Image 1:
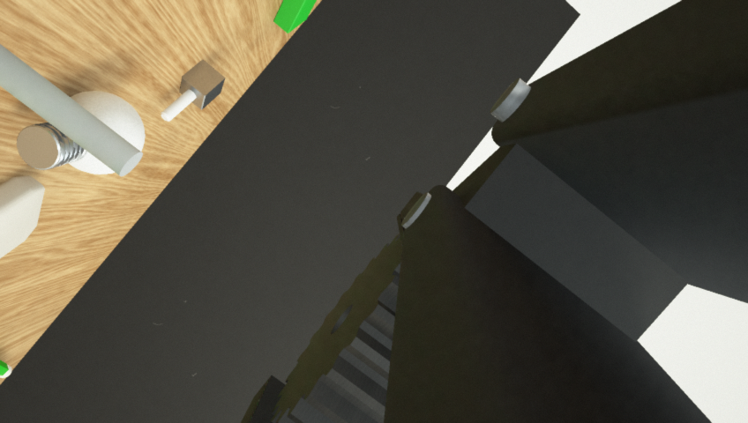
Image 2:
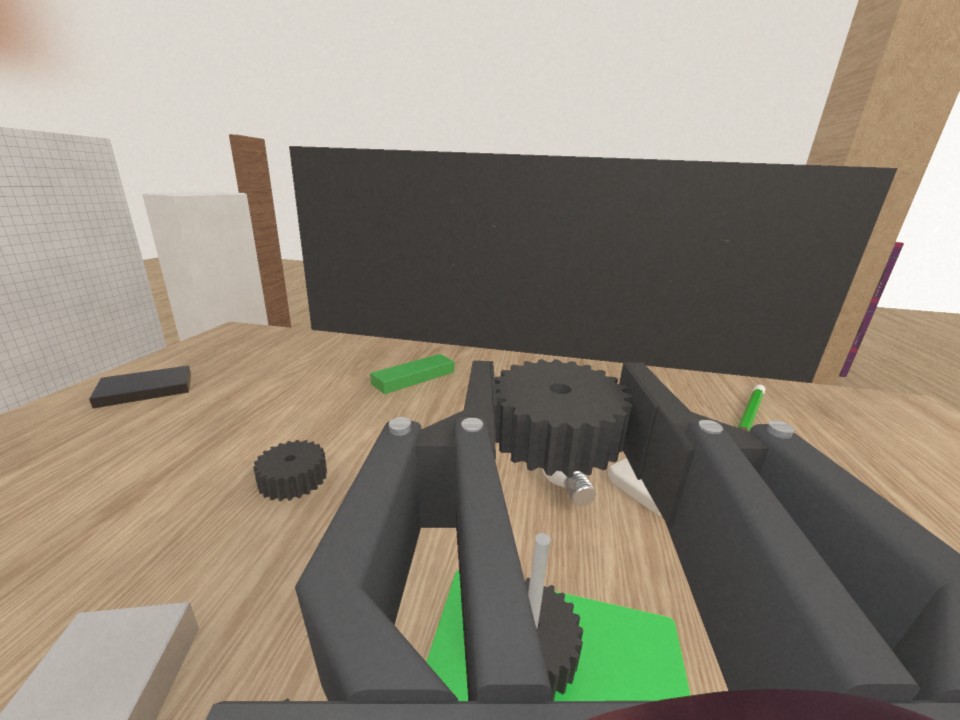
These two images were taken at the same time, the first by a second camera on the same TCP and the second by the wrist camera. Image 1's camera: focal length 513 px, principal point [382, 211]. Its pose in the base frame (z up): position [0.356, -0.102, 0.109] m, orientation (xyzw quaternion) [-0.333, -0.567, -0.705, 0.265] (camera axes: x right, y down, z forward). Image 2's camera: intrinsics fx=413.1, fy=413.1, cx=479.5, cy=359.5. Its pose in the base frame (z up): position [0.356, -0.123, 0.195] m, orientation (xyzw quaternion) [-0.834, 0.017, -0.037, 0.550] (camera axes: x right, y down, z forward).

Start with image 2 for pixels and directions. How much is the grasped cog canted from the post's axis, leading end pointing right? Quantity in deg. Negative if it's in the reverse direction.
1
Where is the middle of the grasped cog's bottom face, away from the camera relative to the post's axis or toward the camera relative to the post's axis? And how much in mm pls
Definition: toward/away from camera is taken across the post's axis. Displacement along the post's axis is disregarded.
0.4 mm toward
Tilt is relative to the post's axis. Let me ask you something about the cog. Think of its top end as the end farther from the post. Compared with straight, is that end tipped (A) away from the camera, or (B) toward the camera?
B
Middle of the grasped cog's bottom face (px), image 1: [341, 319]
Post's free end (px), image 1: [131, 164]
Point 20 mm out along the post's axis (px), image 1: [231, 240]
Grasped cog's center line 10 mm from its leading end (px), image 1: [387, 352]
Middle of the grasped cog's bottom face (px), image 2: [555, 432]
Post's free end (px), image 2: [542, 539]
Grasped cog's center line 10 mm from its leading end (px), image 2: [558, 404]
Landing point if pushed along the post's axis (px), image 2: [540, 539]
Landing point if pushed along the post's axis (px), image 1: [133, 160]
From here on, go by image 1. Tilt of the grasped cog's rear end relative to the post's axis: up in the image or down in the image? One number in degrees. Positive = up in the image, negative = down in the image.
1
